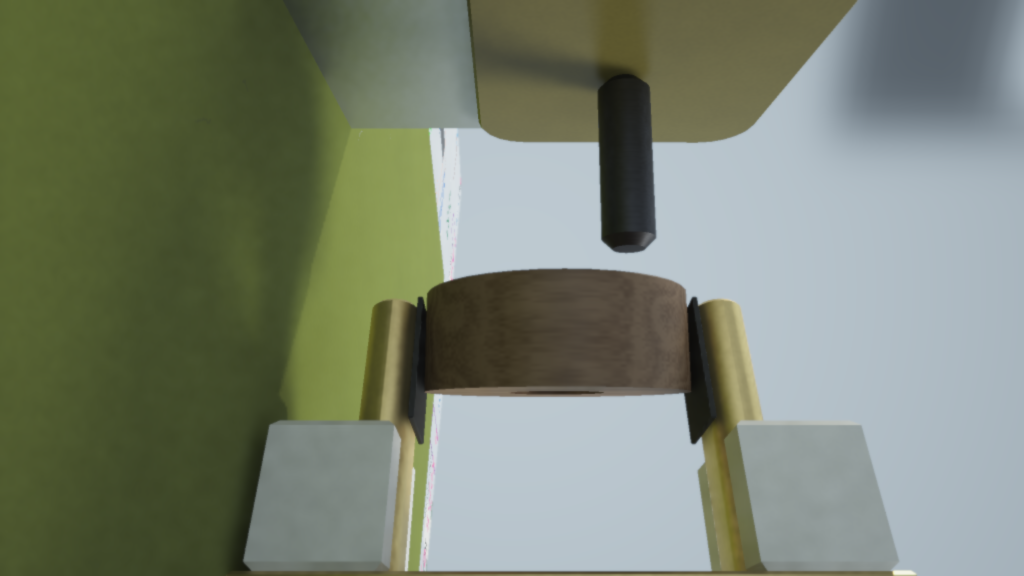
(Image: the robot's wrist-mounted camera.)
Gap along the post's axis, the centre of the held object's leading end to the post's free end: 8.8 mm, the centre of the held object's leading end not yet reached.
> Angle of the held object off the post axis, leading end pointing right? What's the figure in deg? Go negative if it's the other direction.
0
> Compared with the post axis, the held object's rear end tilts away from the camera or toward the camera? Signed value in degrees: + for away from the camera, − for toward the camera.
0
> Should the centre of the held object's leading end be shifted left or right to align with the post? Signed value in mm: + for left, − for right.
-13.9
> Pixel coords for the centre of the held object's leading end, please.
[555, 296]
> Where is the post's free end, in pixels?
[629, 249]
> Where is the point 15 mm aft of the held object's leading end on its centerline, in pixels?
[556, 377]
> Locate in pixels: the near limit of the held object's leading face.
[545, 268]
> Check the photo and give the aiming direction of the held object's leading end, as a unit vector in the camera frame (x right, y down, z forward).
[0.00, -0.98, 0.19]
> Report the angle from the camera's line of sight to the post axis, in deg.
76°
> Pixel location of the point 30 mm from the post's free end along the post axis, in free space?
[634, 412]
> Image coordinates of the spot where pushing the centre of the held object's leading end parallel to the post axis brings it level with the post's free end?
[554, 250]
